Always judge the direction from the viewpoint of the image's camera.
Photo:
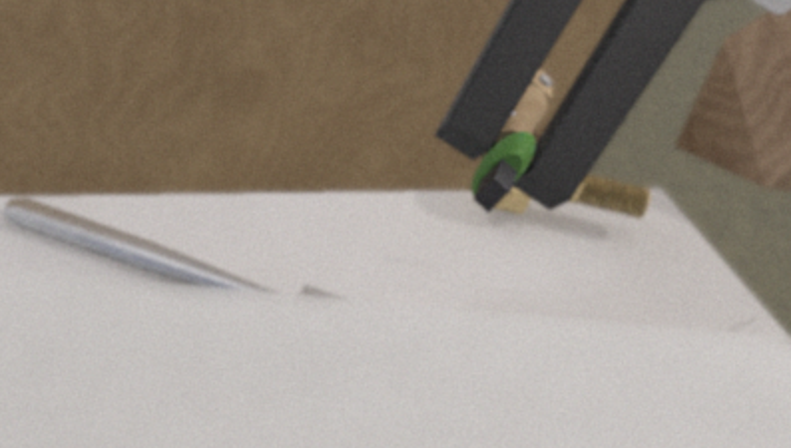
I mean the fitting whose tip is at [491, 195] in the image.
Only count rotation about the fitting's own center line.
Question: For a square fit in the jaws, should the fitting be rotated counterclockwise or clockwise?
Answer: counterclockwise

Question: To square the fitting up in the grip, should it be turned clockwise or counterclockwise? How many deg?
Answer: 9 deg counterclockwise
